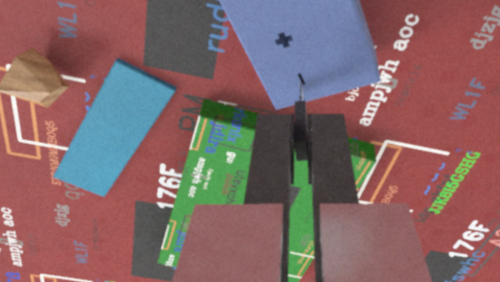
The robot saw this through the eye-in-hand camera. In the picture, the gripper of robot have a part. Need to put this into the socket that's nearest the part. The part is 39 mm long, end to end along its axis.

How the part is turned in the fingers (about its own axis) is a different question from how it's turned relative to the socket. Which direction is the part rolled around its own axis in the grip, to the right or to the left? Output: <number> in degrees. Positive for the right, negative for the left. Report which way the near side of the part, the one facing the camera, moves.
-5

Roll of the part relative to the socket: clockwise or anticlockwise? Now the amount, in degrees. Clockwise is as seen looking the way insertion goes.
15 degrees clockwise

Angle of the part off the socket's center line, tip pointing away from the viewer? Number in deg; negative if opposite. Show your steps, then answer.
If it were straight, the part would be seen about 38° from end-on
It's seen about 36° from end-on
Its back end leans 38 - 36 = 2° toward the viewer, so its tip points away from the viewer
So: +2

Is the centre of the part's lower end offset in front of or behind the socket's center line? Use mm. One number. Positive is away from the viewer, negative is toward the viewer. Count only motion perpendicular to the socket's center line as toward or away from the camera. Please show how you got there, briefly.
Tip at (301, 87), socket at (301, 79)
Gap along the axis ≈ 0.3 mm
Pushed straight in, it lands at (301, 87)
Its miss has a component of 8.2 px away from the viewer
Scale that way ≈ 1.91 px/mm
Offset = 8.2 / 1.91 = 4.3 mm
So: +4.3

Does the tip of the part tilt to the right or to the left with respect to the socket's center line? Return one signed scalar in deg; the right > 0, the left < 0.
-1

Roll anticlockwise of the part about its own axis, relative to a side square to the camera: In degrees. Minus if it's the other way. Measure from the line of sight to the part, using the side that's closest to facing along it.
+6

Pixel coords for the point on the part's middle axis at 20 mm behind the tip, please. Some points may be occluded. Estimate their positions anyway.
(301, 118)

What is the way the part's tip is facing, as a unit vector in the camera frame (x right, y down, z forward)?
[0.01, -0.60, 0.80]

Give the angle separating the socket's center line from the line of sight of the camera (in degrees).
37

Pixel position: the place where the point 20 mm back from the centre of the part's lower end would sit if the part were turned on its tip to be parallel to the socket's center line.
(300, 119)
